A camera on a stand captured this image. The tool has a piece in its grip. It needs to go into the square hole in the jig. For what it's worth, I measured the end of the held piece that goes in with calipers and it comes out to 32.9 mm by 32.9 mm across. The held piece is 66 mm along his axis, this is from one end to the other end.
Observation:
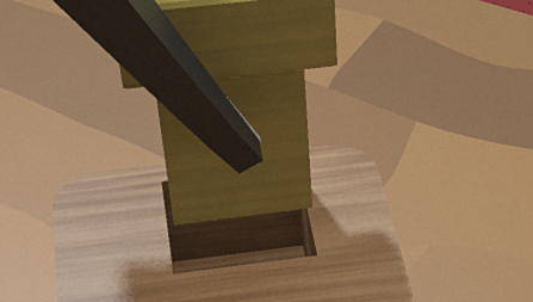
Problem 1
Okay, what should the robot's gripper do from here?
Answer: It's lined up and straight, so guide it straight in.

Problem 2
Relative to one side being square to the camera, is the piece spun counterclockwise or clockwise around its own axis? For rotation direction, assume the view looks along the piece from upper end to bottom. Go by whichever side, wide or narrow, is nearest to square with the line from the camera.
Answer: Counterclockwise
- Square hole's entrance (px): (237, 217)
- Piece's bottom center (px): (236, 176)
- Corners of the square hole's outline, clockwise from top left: (161, 181), (297, 165), (317, 255), (172, 274)
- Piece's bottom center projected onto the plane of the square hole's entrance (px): (240, 219)
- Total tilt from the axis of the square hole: 0°
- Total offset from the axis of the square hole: 1.1 mm
